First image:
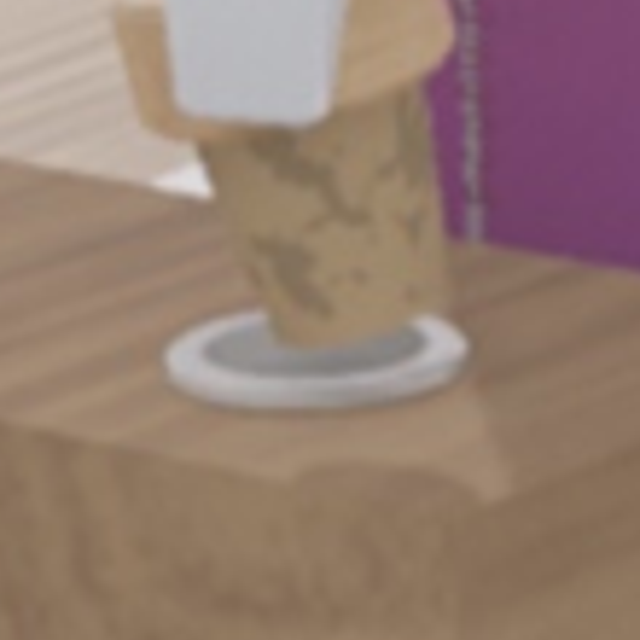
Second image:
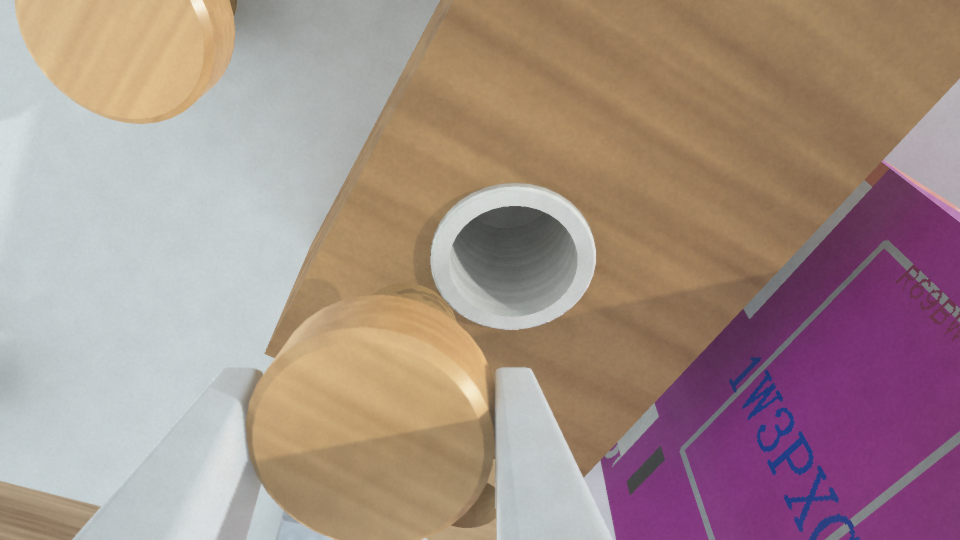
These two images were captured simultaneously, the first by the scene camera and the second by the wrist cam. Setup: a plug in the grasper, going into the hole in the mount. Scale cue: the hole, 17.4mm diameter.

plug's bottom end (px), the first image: (363, 314)
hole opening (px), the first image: (315, 346)
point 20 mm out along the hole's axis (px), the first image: (306, 90)
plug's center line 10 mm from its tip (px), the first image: (328, 186)
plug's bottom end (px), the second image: (407, 330)
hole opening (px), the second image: (513, 263)
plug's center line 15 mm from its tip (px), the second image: (389, 384)
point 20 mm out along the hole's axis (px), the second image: (520, 356)
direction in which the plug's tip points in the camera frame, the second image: [0.03, -0.31, 0.95]
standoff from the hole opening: 6.7 mm
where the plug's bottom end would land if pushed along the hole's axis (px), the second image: (411, 302)
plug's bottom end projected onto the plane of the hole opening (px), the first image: (366, 401)

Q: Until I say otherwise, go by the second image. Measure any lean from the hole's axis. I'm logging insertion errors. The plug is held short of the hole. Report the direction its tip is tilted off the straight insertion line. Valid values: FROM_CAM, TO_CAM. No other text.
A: FROM_CAM

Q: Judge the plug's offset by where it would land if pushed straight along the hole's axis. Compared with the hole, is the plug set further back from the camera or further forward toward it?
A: Further back

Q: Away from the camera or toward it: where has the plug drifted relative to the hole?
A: Away from it
